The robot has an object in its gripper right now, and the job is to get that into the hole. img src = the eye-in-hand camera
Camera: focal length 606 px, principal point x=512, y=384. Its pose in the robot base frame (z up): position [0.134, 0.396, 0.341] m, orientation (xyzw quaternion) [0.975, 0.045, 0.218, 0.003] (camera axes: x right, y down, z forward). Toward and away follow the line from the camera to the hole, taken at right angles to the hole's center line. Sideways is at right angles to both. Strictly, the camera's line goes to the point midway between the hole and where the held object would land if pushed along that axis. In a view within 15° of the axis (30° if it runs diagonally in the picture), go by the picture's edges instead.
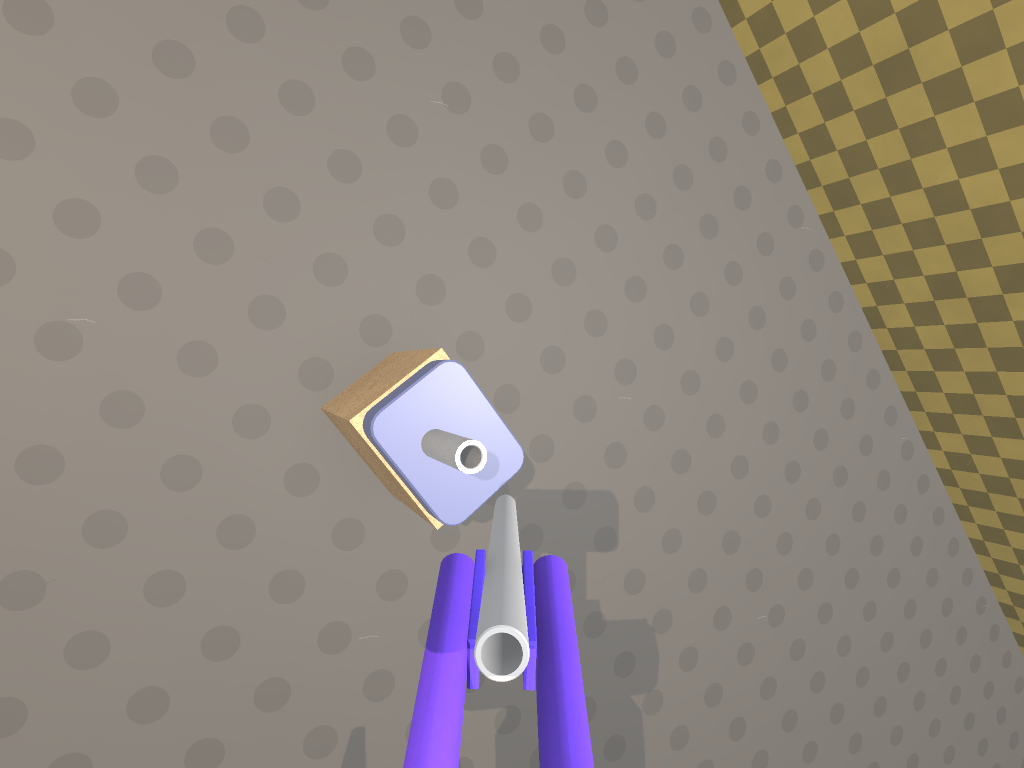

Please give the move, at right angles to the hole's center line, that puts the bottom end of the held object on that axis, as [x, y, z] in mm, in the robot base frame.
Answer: [-9.9, 14.5, 0.0]

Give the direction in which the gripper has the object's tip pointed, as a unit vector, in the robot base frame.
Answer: [0.42, -0.04, -0.90]

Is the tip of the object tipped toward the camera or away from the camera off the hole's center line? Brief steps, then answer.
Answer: Tip at x=505, y=505
50 mm back along its center line: x=504, y=533
If it were straight, that would be at x=585, y=544
The difference has a component of 69.1 px toward the camera
At about 3.35 px/mm, that's 69.1 / 3.35 = 20.6 mm
Its rear end leans asin(20.6 / 50) = 24° that way, so its tip points away from the camera
Answer: Away

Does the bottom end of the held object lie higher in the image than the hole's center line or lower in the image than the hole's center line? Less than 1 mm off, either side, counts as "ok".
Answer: Lower

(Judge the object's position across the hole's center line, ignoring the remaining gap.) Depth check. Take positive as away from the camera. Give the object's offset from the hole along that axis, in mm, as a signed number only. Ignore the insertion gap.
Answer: +14.3

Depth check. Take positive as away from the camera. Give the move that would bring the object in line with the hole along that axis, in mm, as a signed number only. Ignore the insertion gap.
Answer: -14.3
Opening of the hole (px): x=471, y=456
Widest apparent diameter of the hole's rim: 23 px
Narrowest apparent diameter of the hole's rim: 21 px
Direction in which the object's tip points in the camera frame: [-0.01, 0.06, 1.00]
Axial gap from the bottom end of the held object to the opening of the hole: 9.3 mm
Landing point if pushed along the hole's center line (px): x=494, y=499
